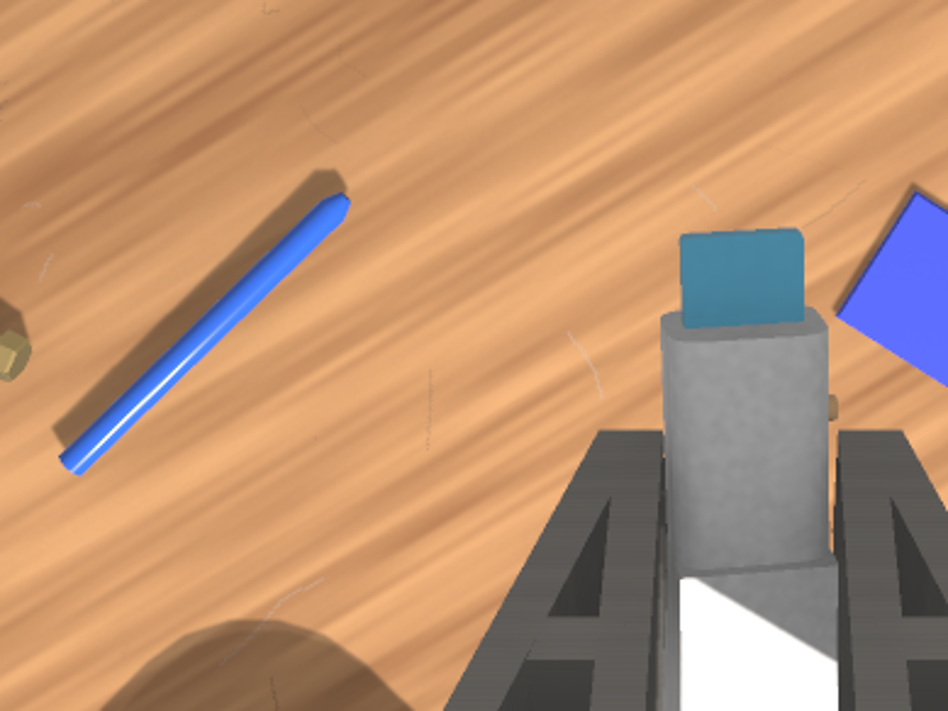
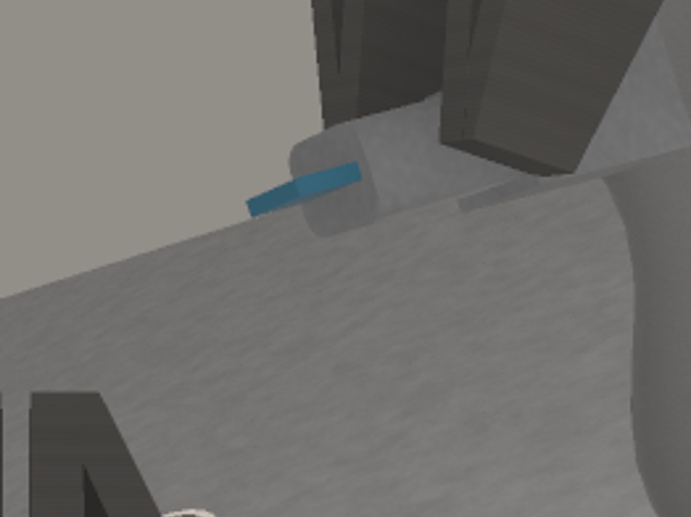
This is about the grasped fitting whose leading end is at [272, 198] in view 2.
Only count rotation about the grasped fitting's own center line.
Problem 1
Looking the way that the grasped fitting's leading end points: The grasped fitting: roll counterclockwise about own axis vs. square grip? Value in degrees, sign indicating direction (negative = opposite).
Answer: -9.5
